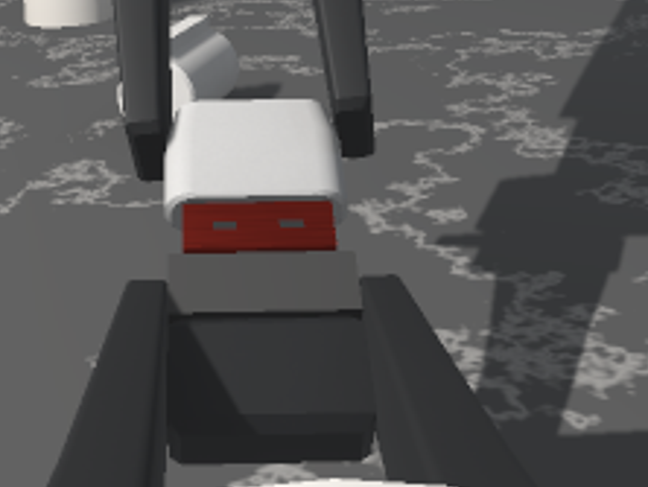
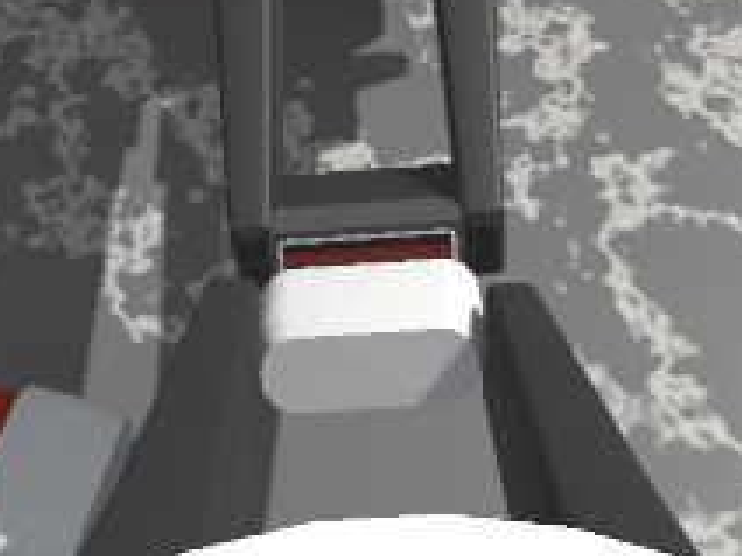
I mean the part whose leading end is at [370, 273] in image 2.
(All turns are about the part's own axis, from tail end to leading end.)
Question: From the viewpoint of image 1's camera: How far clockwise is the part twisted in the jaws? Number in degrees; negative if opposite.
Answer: 6
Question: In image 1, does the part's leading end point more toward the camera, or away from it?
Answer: Toward
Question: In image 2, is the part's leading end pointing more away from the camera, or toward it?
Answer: Away
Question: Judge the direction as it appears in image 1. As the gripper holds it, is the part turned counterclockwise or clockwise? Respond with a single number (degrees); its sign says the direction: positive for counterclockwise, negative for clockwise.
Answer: -6
